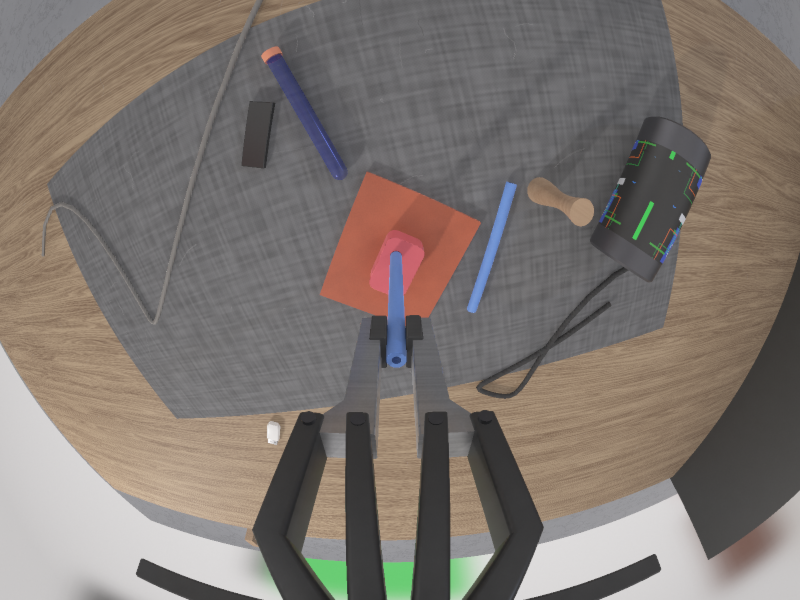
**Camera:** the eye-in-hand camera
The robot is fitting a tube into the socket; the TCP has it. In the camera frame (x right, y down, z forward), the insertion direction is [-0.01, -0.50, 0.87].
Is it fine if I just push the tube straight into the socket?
Yes. It's lined up and straight, so guide it straight in.
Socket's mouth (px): (395, 256)
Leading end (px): (395, 256)
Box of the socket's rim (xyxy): [389, 250, 402, 261]
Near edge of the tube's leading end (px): (395, 251)
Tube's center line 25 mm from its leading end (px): (396, 272)
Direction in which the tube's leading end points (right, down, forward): [-0.01, -0.50, 0.87]
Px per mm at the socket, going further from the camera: 1.3
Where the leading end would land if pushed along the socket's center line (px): (395, 256)
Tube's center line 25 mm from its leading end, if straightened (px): (396, 272)
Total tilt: 0 degrees
